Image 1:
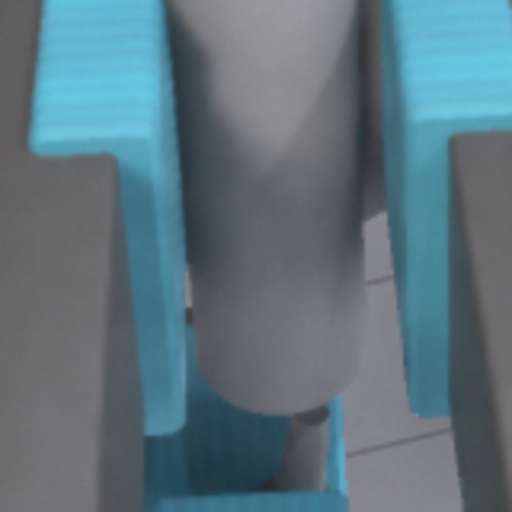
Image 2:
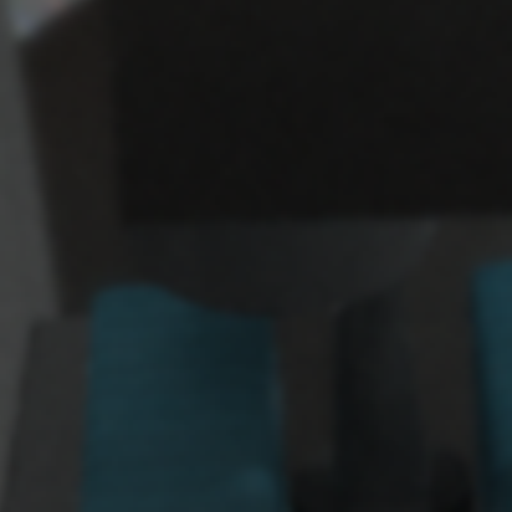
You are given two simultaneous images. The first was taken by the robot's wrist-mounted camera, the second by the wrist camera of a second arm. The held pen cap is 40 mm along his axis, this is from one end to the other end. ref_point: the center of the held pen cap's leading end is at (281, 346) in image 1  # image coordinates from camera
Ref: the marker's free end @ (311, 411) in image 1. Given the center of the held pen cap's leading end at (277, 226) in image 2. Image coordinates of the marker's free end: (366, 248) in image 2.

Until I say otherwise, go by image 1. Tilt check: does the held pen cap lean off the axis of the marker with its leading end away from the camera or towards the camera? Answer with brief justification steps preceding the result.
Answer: If it were straight, the held pen cap would be seen about 44° from end-on
It's seen about 41° from end-on
Its back end leans 44 - 41 = 3° towards the camera, so its leading end points away from the camera
So: away

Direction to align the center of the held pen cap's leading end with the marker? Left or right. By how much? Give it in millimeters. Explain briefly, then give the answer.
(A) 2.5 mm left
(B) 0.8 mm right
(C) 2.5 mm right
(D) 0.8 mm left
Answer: Leading end at (281, 346), marker at (311, 411)
Gap along the axis ≈ 2.2 mm
Pushed straight on, it lands at (277, 371)
Its miss has a component of 39.6 px left
Scale that way ≈ 15.63 px/mm
Offset = 39.6 / 15.63 = 2.5 mm
So: C

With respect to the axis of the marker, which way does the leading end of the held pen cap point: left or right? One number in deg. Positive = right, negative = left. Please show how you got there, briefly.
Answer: Leading end at (281, 346)
20 mm back along its center line: (267, 110)
If it were straight, that would be at (316, 103)
The difference has a component of 46.6 px left
At about 16.74 px/mm, that's 46.6 / 16.74 = 2.8 mm
Its back end leans asin(2.8 / 20) = 8° that way, so its leading end points right
So: 8

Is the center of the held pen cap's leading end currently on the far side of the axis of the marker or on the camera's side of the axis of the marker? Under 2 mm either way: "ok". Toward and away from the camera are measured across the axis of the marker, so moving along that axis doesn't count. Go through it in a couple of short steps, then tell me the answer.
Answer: Image 1: leading end at (281, 346), marker at (311, 411)
Image 2: leading end at (277, 226), marker at (366, 248)
Let g be the gap along the axis, d the offset away from image 1's camera, and s the offset to the right in image 1
s ≈ -2.5 mm
In image 1 it looks 3.5 mm out along the axis: 0.67 g + 0.74 d + 0.01 s = 3.5
In image 2 it looks -3.0 mm across the axis (right is positive): -0.99 d + 0.14 s = -3.0
Solving: g = 2.3 mm, d = 2.7 mm
So: far side
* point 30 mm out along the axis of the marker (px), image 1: (370, 34)
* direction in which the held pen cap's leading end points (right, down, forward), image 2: [0.01, 0.88, 0.47]
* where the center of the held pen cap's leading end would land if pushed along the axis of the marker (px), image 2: (281, 282)

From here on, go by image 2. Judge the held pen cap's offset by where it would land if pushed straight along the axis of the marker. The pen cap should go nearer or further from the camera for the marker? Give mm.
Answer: Further, 2.1 mm.

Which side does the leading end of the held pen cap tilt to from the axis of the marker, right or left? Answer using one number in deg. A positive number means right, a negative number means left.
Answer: -2
